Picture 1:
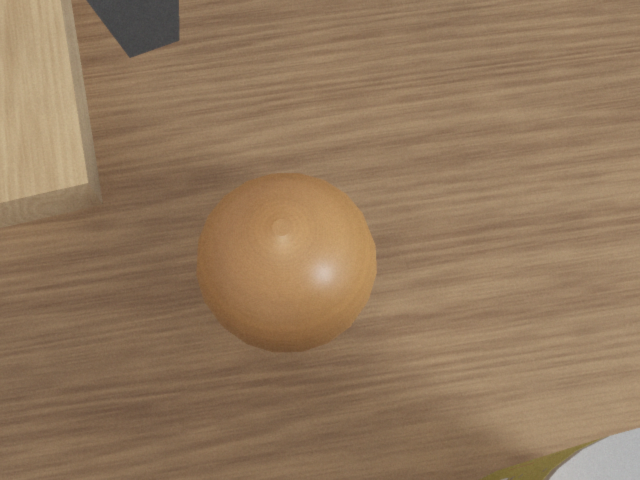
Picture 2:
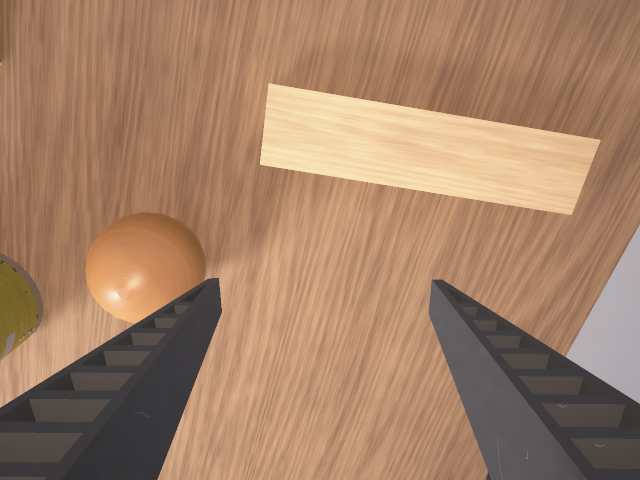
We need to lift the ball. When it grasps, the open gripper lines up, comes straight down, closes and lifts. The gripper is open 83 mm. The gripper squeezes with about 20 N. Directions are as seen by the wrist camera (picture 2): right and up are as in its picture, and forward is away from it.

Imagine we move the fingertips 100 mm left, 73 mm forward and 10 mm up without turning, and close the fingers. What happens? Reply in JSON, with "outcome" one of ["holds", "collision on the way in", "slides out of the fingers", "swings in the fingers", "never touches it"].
{"outcome": "holds"}

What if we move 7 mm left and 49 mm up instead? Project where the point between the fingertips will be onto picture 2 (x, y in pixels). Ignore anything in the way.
(307, 171)

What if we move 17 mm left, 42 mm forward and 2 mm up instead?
(289, 279)

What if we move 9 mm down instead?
(324, 319)

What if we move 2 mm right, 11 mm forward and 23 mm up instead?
(330, 238)
